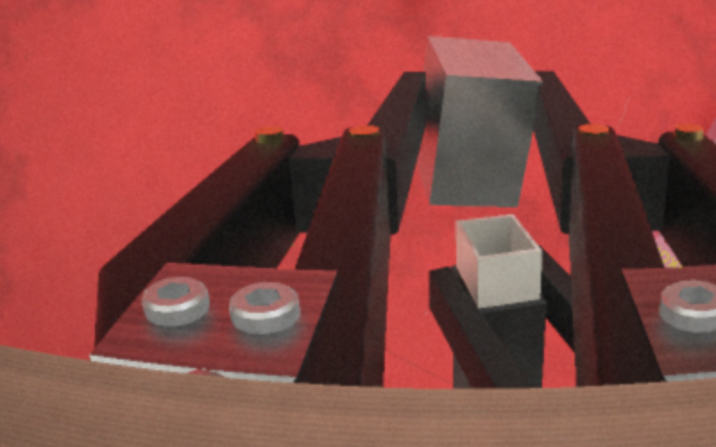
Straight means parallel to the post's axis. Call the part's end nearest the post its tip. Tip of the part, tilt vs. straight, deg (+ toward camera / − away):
-6°
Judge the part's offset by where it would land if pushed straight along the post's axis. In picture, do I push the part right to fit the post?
Yes
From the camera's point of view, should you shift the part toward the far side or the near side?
The near side
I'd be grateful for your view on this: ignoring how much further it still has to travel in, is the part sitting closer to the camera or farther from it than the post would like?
farther
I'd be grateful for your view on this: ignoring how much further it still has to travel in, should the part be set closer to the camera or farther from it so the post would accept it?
closer
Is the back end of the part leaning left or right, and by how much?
Right, 9°
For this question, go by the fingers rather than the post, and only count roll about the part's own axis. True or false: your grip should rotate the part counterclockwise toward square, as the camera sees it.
False
